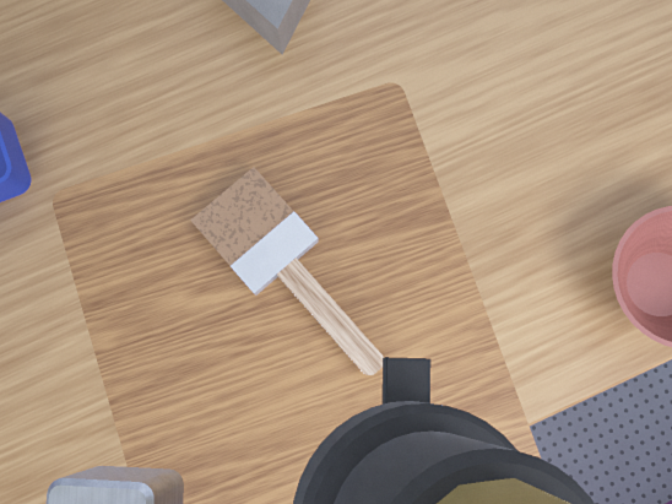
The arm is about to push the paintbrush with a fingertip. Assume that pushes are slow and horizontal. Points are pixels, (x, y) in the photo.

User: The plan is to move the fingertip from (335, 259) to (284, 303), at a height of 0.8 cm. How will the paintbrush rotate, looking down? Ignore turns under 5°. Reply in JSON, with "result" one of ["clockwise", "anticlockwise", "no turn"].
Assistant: {"result": "clockwise"}
